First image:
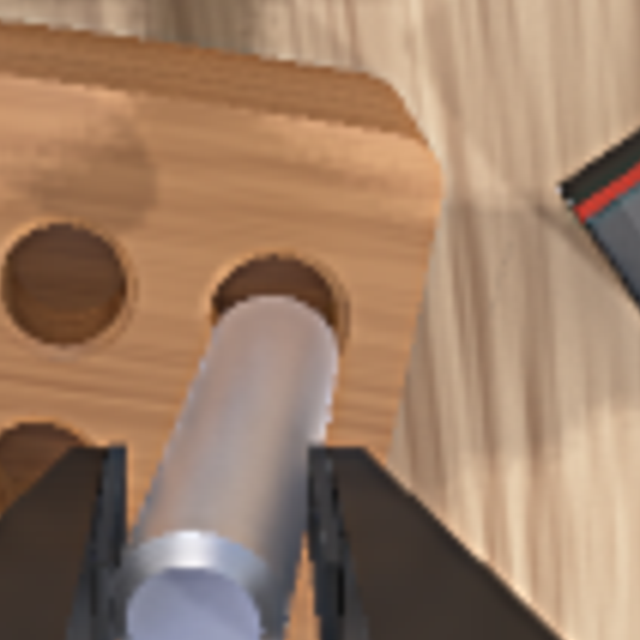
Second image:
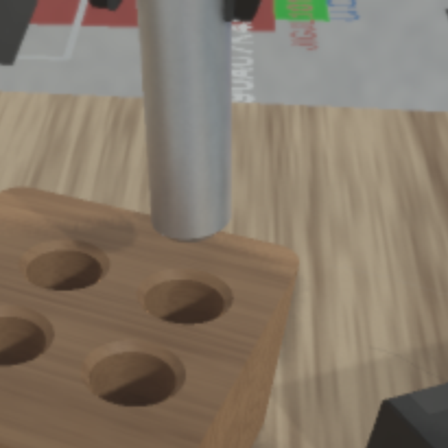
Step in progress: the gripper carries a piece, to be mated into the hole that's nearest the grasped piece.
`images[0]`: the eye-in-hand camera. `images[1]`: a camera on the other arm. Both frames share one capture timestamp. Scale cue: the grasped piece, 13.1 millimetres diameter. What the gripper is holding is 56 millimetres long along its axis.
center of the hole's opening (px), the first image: [274, 320]
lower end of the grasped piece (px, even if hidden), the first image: [275, 351]
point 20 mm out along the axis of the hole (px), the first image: [280, 385]
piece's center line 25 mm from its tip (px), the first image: [246, 449]
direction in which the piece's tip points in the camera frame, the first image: [0.13, -0.45, 0.88]
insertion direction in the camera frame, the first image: [0.00, -0.44, 0.90]
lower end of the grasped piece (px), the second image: [191, 227]
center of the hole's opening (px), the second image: [184, 295]
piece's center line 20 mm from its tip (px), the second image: [187, 106]
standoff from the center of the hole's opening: 0.0126 m
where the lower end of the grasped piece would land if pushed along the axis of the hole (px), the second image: [183, 292]
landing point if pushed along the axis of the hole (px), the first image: [271, 312]
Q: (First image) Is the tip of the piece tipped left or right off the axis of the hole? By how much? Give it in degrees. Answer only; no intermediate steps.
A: 8° right
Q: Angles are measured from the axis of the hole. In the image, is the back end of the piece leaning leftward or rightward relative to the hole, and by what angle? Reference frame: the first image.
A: Leftward, 8°
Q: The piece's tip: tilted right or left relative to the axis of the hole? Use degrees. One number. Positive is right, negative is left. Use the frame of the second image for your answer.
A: 8
